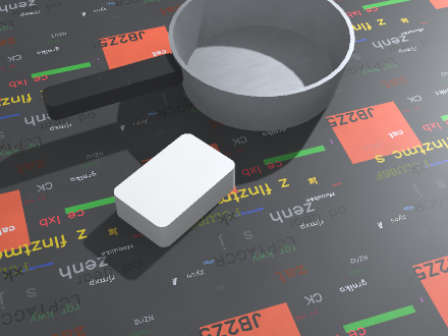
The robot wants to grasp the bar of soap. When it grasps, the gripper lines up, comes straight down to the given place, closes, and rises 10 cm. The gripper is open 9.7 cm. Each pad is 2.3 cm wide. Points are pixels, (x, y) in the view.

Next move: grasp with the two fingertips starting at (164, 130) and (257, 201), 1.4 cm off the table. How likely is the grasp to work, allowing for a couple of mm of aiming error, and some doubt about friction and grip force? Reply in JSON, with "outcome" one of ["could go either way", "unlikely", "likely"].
{"outcome": "likely"}
